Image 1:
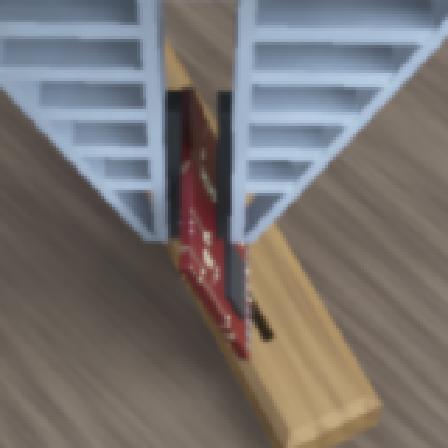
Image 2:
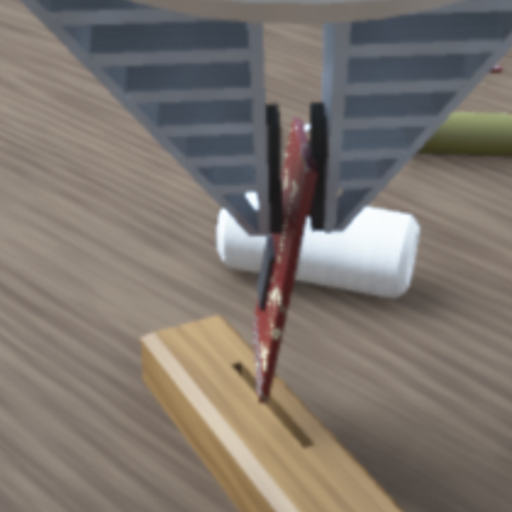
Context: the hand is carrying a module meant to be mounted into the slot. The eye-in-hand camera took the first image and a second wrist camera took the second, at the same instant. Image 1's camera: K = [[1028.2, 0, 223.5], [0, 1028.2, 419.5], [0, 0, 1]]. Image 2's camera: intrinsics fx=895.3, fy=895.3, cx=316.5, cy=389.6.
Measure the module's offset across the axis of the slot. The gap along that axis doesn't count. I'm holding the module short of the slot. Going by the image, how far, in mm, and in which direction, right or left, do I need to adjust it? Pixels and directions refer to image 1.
1.5 mm, left
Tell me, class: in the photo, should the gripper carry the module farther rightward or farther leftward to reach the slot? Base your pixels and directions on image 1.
It should carry it farther leftward.
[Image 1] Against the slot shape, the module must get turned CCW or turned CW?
CCW
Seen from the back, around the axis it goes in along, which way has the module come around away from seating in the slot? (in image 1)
Clockwise
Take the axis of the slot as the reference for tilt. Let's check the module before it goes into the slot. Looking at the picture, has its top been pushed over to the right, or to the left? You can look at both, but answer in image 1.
Left
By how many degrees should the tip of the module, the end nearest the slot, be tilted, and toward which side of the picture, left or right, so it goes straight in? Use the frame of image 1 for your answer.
9° to the left
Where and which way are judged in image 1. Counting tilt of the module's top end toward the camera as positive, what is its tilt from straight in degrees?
4°
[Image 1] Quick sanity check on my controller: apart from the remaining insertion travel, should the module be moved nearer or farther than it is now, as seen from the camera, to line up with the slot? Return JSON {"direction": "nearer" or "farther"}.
{"direction": "farther"}
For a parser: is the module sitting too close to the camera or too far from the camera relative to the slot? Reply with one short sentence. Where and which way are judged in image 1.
It is too close to the camera.
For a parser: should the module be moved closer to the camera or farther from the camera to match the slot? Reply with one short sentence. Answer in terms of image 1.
It should be moved farther from the camera.
